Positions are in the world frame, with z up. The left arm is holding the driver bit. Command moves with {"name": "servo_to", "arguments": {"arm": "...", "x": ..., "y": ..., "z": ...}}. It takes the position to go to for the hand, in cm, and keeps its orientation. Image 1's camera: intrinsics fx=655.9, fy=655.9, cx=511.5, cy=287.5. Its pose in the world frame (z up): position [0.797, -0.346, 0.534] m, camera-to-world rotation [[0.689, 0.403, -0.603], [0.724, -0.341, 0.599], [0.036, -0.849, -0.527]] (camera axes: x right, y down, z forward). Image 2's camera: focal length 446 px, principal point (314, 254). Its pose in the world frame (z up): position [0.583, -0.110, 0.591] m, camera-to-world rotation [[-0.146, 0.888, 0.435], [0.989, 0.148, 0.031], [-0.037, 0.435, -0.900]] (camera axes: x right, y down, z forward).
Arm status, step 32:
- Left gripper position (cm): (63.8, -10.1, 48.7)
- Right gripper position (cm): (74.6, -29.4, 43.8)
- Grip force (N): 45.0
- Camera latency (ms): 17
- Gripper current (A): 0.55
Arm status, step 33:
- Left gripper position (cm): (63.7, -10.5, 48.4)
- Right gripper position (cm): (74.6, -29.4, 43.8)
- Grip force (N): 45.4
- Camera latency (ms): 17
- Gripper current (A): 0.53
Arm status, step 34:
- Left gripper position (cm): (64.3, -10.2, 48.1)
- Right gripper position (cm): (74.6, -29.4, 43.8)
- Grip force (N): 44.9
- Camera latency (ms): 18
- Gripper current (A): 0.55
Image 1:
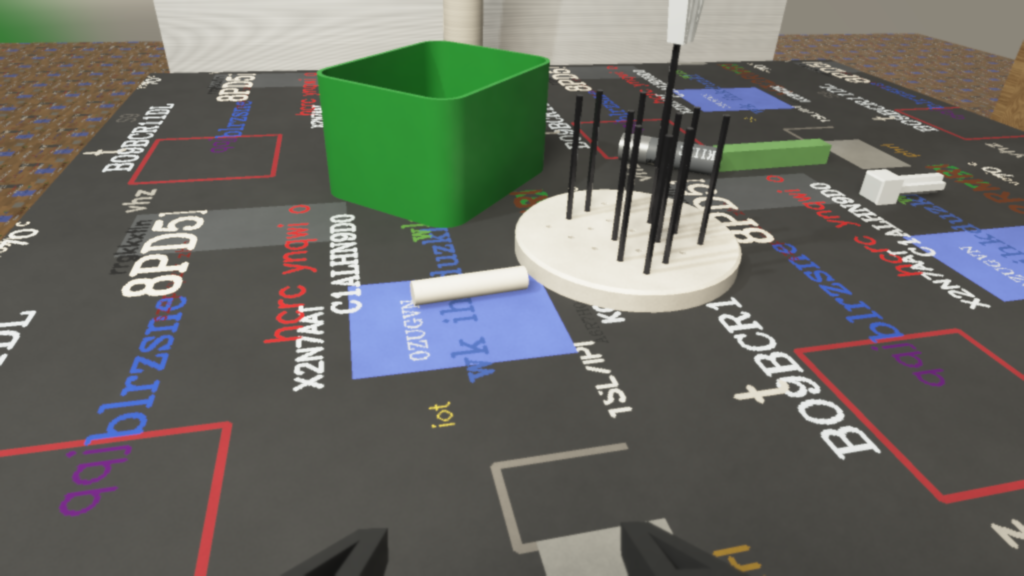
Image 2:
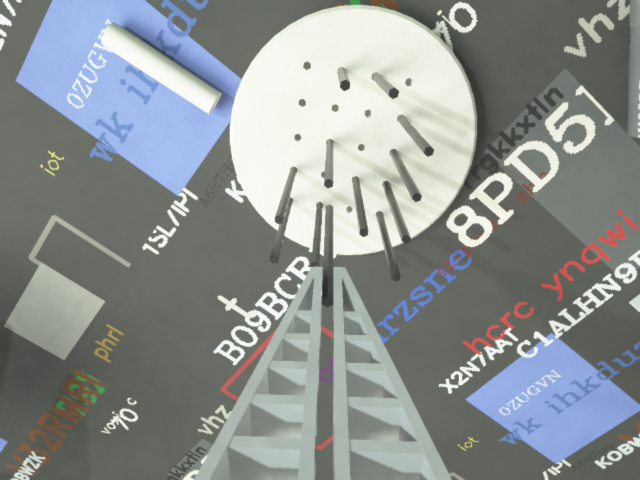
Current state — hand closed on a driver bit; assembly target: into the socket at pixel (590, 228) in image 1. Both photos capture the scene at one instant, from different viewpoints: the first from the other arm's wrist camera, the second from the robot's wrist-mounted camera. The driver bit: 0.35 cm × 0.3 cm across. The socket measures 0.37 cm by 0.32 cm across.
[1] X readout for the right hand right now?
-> 74.6 cm
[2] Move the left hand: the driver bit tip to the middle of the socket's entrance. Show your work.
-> Now at (64.3, -10.2, 48.1)
Move by (-3.2, -0.3, -4.2)
x: 64.3 - 3.2 = 61.1
y: -10.2 - 0.3 = -10.5
z: 48.1 - 4.2 = 43.9
Answer: {"name": "servo_to", "arguments": {"arm": "left", "x": 61.1, "y": -10.5, "z": 43.9}}
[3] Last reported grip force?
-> 44.9 N
